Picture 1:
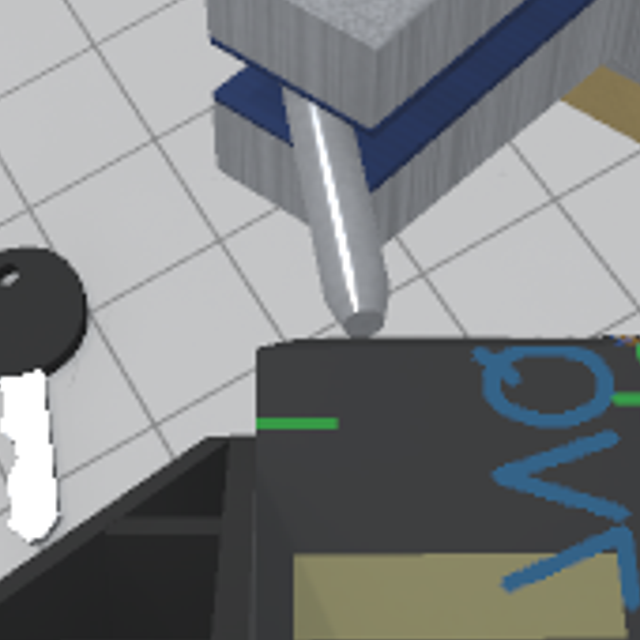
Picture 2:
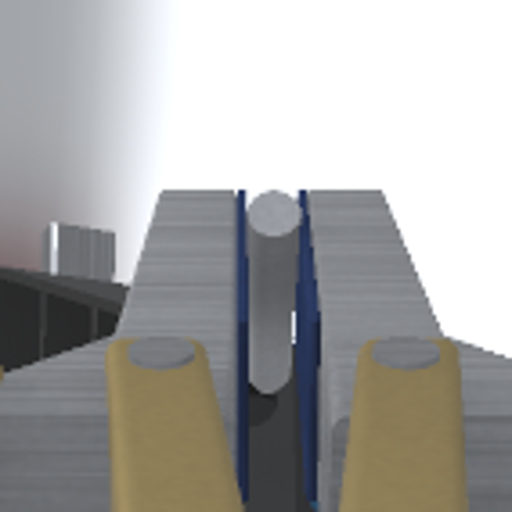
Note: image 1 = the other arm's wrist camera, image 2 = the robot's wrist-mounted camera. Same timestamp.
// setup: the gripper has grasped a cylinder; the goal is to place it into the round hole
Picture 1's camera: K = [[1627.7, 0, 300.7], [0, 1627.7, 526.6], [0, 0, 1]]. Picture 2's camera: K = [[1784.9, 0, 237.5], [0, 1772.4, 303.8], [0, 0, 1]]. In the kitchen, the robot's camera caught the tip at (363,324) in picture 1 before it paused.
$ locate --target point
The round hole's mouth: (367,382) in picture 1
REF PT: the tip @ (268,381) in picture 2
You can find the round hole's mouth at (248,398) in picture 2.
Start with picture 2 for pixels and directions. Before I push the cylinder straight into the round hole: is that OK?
No. Swing the cylinder's back end 5.6° left and 6.7° to the near side, pivoting on its tip. Move the cylinder 0.0023 m left. Then slide it straight in.
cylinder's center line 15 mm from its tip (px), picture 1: (329,163)
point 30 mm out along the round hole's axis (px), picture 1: (355,35)
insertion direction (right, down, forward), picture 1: [0.01, 0.87, -0.49]
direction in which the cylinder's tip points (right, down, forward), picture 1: [0.14, 0.82, -0.55]
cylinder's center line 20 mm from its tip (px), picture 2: (271,291)
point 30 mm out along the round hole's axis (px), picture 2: (226,306)
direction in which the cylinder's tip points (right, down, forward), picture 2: [0.00, 0.45, 0.89]
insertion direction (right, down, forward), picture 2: [0.07, 0.32, 0.94]
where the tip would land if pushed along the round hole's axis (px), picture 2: (271,397)
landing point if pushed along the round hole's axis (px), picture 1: (366,403)
